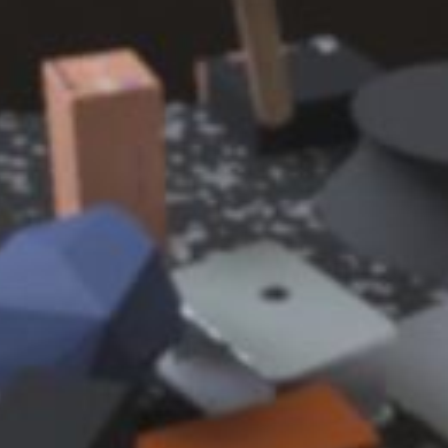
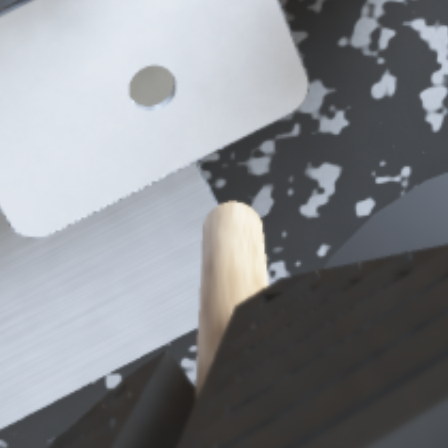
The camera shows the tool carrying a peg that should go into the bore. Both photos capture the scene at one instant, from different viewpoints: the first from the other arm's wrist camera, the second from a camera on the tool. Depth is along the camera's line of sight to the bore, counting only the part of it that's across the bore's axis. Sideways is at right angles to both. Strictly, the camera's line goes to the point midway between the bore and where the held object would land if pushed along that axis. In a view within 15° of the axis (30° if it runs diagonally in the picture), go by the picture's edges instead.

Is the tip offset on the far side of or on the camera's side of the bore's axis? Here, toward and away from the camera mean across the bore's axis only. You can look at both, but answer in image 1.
camera's side
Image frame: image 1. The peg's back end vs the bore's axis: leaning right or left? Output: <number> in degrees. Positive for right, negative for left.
-8
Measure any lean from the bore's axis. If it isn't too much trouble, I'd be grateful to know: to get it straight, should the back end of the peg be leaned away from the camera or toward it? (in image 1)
Away
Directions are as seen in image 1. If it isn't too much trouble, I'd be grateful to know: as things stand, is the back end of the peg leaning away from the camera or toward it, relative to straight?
Toward
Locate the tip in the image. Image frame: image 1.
(274, 113)
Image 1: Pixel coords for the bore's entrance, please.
(274, 294)
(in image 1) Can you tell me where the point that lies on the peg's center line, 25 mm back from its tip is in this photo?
(258, 20)
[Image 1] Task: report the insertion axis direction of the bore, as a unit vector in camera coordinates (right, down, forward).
[0.00, 0.85, 0.52]
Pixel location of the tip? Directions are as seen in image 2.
(232, 230)
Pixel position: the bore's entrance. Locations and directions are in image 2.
(152, 88)
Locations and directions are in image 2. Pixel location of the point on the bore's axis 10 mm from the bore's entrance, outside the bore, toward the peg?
(168, 114)
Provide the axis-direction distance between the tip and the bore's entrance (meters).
0.0459 m
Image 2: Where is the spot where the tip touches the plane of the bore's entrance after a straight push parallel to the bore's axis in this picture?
(147, 86)
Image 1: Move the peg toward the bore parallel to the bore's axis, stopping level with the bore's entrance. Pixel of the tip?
(273, 295)
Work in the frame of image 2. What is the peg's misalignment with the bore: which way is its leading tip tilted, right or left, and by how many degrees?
Right, 9 degrees
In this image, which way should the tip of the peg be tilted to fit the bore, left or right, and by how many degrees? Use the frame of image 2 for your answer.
Left, 9 degrees
